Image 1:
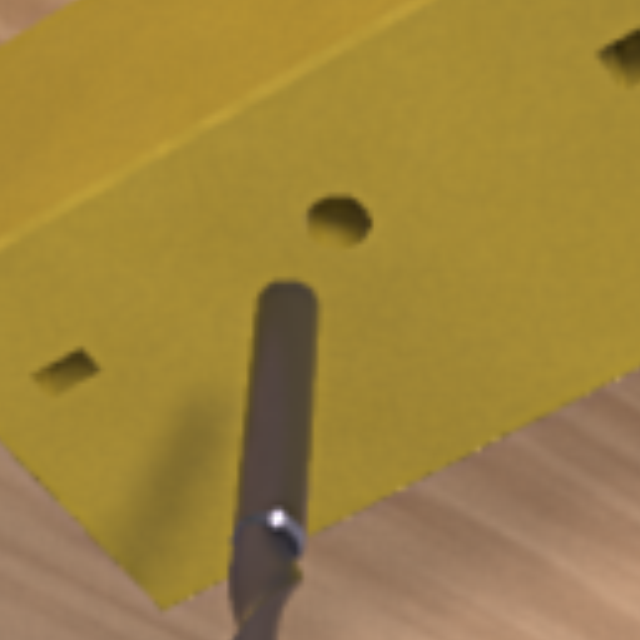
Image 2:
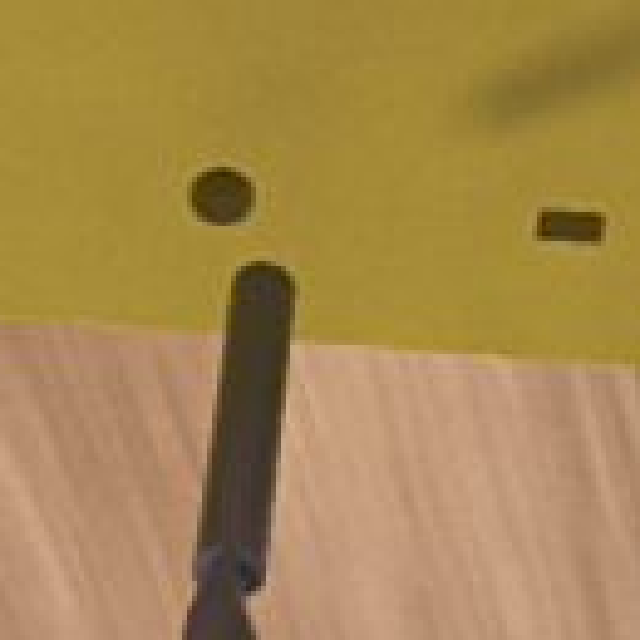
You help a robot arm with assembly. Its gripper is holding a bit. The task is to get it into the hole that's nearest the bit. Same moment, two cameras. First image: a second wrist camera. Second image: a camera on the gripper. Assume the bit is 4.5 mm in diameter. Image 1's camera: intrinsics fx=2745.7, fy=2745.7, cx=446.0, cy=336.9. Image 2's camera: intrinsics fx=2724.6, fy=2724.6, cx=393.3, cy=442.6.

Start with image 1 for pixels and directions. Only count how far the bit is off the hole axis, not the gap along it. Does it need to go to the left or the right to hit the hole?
right
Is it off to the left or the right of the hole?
left
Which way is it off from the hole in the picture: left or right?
Left
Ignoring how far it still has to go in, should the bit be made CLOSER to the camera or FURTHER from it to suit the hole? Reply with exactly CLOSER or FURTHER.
CLOSER
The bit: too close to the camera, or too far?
Too far
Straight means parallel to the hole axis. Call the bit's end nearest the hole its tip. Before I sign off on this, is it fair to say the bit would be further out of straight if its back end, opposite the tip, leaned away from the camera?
No
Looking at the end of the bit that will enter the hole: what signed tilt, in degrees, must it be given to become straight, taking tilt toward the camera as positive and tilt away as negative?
5.3°
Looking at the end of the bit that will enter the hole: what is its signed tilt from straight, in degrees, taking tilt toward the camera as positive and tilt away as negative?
-5.3°
